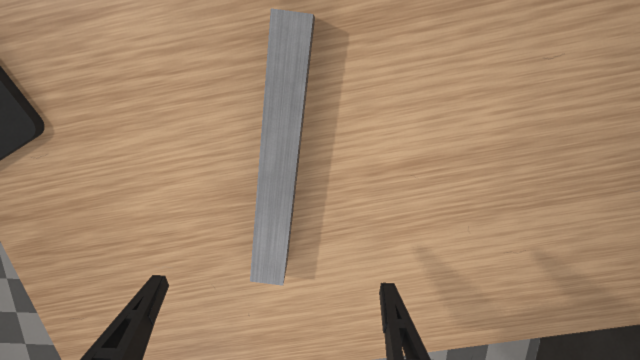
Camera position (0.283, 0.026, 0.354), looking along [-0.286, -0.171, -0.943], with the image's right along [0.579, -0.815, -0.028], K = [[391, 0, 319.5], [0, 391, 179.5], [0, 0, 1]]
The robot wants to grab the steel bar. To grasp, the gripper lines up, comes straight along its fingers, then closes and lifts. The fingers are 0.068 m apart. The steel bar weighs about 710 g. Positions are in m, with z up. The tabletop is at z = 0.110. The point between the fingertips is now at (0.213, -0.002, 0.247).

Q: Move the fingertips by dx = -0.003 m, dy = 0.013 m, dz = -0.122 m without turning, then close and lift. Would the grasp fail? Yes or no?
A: No
